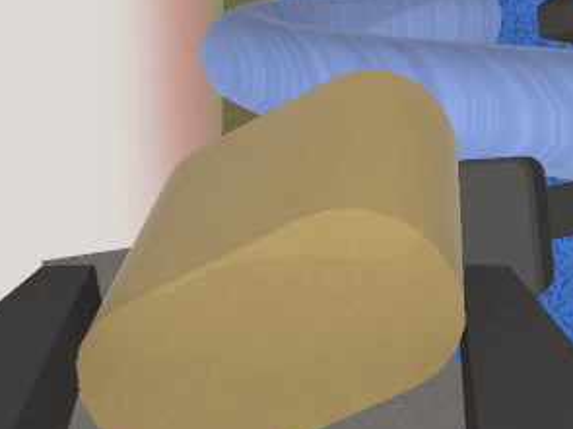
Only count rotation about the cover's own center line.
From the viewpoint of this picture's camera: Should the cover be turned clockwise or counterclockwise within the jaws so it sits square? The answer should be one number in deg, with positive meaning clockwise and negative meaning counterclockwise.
+30

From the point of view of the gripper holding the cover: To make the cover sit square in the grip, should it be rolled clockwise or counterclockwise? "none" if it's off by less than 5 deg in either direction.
clockwise

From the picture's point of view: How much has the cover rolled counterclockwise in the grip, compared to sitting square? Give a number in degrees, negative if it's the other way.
+30

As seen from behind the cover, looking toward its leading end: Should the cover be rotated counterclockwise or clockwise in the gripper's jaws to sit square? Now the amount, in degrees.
30 deg clockwise
